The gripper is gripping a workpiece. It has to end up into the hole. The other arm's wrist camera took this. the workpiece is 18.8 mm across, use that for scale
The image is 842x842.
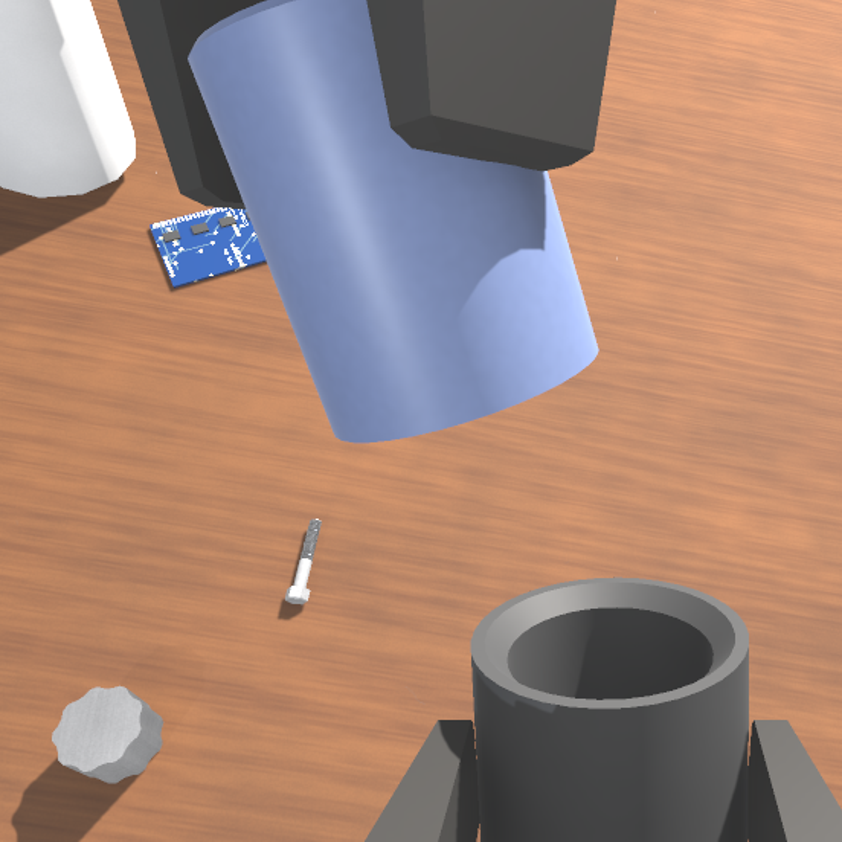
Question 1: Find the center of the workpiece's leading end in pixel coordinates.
(468, 385)
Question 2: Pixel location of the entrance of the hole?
(609, 632)
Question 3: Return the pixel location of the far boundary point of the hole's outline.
(602, 590)
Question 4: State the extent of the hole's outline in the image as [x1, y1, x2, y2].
[506, 589, 713, 686]
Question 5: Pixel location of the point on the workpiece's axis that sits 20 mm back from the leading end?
(369, 90)
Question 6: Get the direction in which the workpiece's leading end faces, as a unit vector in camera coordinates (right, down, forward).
[0.27, 0.93, 0.26]
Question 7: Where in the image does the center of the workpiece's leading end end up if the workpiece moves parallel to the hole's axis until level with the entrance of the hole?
(485, 739)
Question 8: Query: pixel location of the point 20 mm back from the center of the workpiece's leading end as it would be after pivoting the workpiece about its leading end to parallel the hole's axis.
(453, 83)
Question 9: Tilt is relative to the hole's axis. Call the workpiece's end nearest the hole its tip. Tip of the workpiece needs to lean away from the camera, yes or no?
No
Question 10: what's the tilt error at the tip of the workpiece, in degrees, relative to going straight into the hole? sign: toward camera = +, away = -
-5°
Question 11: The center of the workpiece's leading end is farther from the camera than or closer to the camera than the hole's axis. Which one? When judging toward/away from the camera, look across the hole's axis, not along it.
closer
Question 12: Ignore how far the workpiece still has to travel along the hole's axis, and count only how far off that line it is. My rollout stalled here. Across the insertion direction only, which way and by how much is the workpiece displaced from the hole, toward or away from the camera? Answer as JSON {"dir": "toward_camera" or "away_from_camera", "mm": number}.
{"dir": "toward_camera", "mm": 16.1}
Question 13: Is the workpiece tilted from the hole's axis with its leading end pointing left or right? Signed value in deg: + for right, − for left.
15
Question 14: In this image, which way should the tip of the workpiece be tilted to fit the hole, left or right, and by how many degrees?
Left, 15 degrees
